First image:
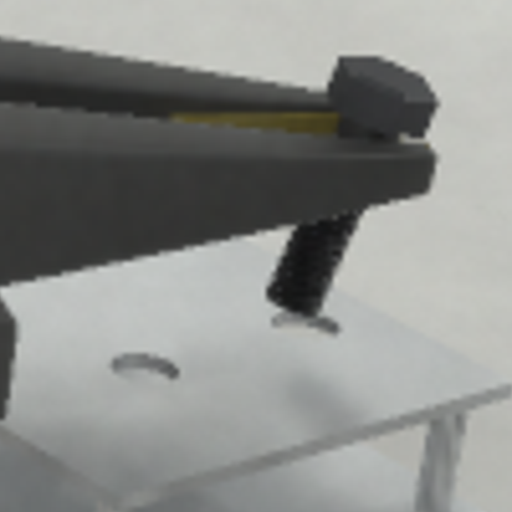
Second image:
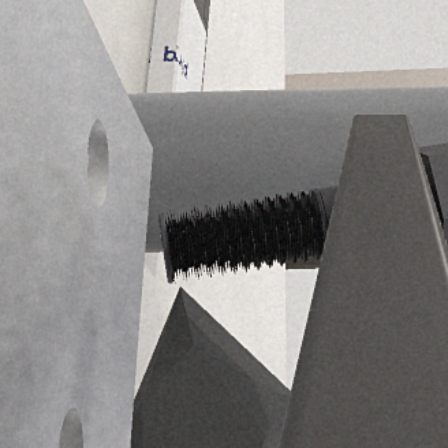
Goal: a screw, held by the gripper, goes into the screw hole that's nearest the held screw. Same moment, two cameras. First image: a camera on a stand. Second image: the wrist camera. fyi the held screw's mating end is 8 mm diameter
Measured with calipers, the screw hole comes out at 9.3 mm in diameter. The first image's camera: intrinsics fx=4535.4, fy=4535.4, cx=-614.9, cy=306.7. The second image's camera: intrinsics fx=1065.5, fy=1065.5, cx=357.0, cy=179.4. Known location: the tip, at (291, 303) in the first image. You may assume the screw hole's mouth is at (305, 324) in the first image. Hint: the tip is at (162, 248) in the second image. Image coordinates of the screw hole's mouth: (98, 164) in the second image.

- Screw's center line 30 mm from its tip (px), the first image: (377, 107)
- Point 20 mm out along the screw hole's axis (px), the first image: (327, 191)
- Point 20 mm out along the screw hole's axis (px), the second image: (289, 164)
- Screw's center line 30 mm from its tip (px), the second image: (434, 205)
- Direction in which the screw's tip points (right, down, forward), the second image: [-0.97, 0.14, -0.19]
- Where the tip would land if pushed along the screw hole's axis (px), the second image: (100, 248)
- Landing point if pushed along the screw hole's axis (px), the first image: (284, 347)
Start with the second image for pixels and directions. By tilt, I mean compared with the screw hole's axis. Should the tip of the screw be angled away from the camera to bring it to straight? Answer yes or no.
yes
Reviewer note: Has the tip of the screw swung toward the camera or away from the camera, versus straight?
The tip has swung 11° toward the camera.
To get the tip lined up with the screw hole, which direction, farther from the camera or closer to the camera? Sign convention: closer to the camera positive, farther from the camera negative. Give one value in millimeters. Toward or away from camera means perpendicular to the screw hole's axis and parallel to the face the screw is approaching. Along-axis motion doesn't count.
1
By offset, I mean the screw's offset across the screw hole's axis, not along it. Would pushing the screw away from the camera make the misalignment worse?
Yes
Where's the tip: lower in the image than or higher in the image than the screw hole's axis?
Lower
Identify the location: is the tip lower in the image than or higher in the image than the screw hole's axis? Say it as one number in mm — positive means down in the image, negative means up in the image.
9
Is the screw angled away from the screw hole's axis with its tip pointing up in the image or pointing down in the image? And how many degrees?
Down, 9 degrees
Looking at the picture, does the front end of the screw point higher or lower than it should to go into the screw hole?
lower
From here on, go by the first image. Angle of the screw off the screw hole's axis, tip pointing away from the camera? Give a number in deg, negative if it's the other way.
-4
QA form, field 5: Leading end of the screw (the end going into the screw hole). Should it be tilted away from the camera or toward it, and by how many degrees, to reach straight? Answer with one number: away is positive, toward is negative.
4°
